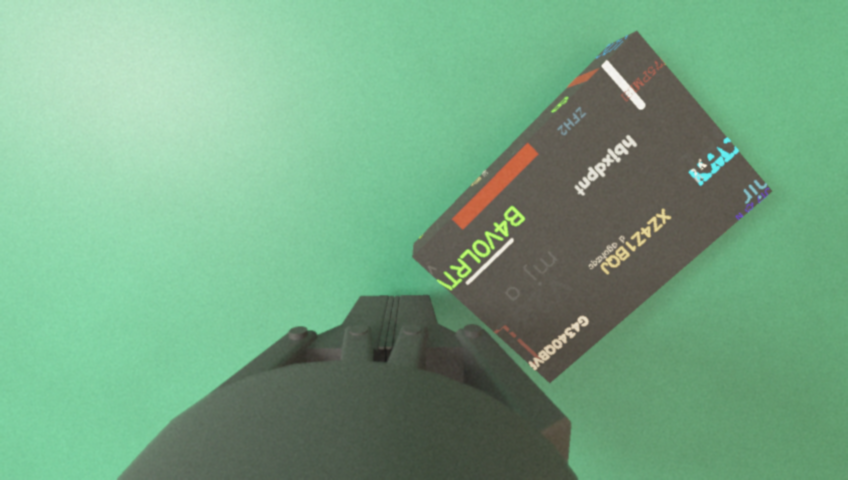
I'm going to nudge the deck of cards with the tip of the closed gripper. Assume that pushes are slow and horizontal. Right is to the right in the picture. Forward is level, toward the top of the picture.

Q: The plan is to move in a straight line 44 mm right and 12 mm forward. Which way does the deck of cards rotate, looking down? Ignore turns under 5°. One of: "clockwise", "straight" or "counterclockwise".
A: counterclockwise

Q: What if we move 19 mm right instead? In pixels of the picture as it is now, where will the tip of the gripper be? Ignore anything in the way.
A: [453, 324]

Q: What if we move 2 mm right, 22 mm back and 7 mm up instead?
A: [399, 396]
